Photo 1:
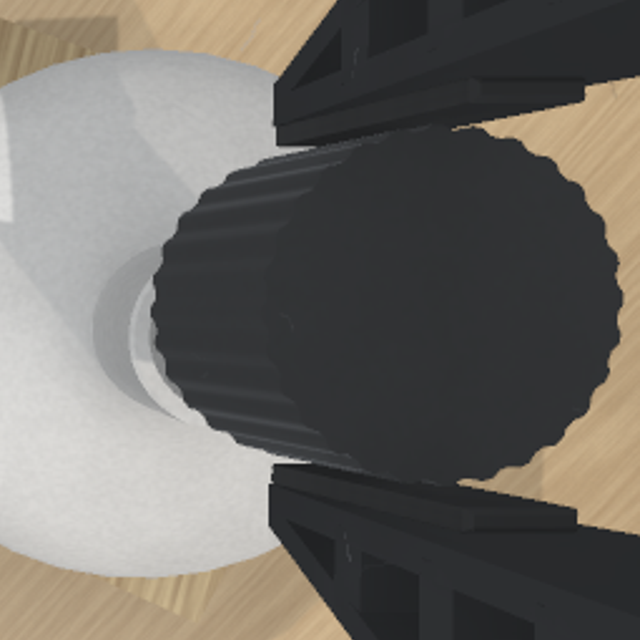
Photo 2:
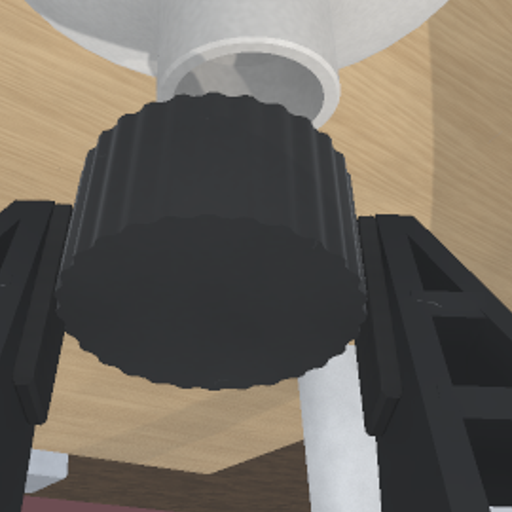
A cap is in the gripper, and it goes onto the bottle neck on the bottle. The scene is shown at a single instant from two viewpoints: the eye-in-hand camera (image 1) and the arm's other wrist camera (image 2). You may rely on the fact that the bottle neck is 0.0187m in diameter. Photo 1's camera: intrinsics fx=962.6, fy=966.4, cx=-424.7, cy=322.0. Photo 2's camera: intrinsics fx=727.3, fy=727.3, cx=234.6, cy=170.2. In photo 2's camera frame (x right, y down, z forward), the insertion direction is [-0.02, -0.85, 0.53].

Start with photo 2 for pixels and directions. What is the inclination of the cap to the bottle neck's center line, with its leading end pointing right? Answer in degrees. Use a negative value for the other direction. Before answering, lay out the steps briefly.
Leading end at [216, 196]
10 mm back along its center line: [212, 284]
If it were straight, that would be at [217, 296]
The difference has a component of 3.8 px left
At about 11.79 px/mm, that's 3.8 / 11.79 = 0.3 mm
Its back end leans asin(0.3 / 10) = 2° that way, so its leading end points right
Final answer: +2
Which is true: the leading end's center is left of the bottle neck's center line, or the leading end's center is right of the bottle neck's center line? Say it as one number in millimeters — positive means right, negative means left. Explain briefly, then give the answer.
Leading end at [216, 196], bottle neck at [248, 102]
Gap along the axis ≈ 11.0 mm
Pushed straight on, it lands at [215, 102]
Its miss has a component of 33.1 px left
Scale that way ≈ 9.85 px/mm
Offset = 33.1 / 9.85 = 3.4 mm
Final answer: -3.4
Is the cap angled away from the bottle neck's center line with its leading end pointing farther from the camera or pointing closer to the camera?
Farther
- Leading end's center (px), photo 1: [301, 305]
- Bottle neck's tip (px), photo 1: [239, 336]
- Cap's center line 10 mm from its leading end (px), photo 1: [404, 305]
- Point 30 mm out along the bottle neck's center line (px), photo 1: [452, 372]
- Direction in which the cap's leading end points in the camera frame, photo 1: [0.01, -0.02, 1.00]
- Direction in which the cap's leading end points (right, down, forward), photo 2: [0.01, -0.71, 0.70]
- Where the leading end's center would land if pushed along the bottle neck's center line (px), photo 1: [240, 300]
